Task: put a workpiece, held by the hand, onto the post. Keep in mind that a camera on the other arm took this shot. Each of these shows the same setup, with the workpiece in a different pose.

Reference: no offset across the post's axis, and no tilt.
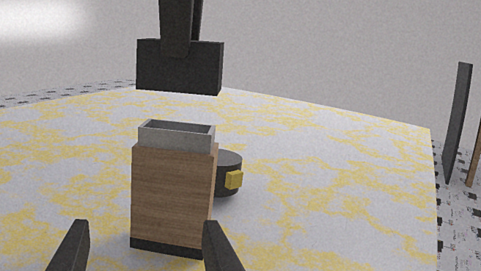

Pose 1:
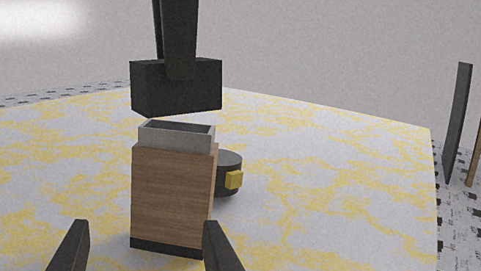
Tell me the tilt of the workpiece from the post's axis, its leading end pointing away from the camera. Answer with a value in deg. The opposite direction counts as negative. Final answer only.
0
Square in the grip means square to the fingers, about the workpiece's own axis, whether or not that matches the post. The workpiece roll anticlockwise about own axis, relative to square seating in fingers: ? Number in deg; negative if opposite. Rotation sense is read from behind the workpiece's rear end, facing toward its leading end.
18
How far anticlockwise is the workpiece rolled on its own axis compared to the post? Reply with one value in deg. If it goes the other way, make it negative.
38
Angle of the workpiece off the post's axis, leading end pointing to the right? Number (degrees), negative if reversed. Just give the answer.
4
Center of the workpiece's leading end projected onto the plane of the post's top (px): x=175, y=128

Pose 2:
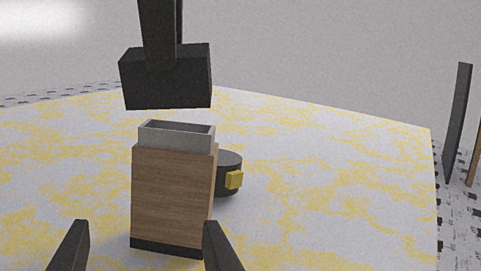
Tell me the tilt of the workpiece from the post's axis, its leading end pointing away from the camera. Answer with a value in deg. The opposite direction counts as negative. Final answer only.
14
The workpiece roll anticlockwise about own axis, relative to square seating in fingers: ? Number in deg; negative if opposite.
-2
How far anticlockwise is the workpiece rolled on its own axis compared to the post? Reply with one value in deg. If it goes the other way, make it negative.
4
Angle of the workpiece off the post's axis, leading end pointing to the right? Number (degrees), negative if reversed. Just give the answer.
8
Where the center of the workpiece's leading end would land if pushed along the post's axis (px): x=169, y=129

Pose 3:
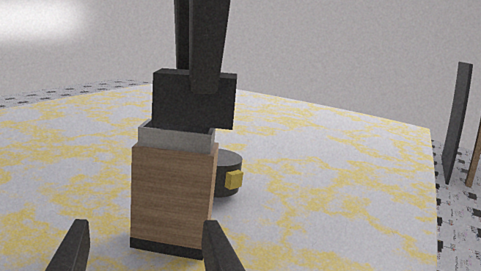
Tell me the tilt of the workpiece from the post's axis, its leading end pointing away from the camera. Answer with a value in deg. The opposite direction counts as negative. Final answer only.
0
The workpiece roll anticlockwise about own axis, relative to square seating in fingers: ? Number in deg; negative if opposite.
-20
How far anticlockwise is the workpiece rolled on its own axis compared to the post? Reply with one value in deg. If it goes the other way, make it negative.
2
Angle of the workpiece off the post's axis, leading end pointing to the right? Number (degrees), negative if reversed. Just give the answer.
0
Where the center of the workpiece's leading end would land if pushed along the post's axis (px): x=193, y=127

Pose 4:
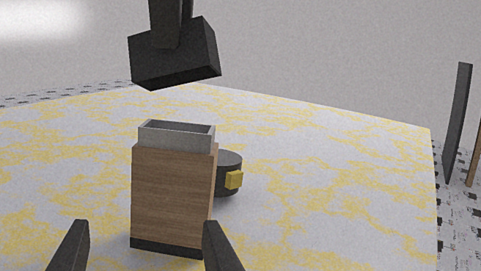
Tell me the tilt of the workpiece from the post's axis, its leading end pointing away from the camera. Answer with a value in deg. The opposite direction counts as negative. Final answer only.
-26
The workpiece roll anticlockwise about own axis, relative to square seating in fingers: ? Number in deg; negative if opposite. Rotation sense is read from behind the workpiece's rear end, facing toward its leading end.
-5
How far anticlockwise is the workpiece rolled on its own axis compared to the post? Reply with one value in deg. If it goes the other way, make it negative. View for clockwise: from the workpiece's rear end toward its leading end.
-8
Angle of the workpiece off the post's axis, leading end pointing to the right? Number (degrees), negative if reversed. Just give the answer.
10
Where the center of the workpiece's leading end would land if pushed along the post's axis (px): x=175, y=128

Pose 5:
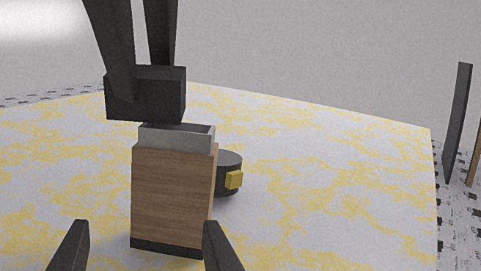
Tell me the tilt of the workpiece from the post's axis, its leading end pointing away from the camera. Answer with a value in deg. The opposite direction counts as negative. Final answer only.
13
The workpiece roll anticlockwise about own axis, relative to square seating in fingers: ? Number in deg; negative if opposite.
23
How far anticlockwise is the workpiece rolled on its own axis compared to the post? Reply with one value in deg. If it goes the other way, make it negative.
4
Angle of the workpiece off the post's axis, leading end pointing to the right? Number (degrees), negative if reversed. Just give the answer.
3
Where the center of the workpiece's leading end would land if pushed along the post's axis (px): x=147, y=118

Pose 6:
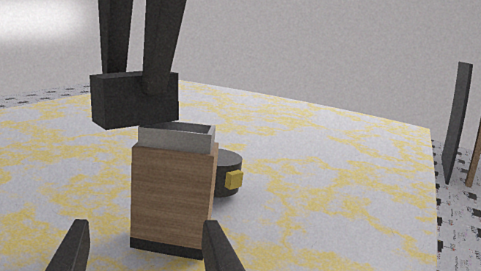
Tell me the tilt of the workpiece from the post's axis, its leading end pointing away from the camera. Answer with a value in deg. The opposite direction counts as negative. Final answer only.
-1
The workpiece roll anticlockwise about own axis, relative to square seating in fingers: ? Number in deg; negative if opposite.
-18
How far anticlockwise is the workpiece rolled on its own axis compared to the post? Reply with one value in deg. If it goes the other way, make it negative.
42
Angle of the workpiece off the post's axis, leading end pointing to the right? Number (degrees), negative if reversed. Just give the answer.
3
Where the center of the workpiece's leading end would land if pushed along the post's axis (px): x=134, y=123

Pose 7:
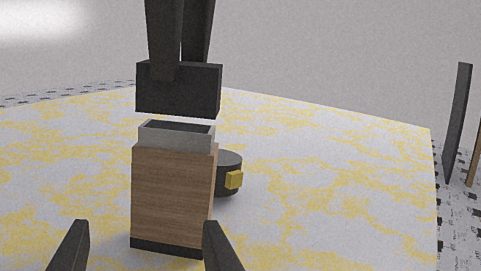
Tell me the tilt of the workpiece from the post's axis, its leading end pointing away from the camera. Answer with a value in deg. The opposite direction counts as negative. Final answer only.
0
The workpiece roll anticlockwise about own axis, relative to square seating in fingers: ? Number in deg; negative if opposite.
17
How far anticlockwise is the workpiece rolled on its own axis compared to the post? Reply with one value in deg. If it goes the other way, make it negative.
0
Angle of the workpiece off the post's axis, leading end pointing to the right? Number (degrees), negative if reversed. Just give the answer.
0
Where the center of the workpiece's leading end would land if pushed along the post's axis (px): x=178, y=126
